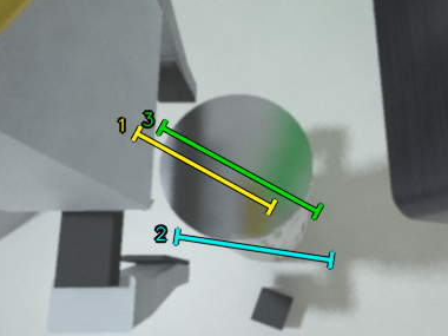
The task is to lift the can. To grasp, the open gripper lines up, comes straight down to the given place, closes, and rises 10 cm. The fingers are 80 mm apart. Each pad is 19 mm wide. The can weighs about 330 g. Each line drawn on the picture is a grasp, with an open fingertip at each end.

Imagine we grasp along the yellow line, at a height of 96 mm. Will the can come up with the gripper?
No
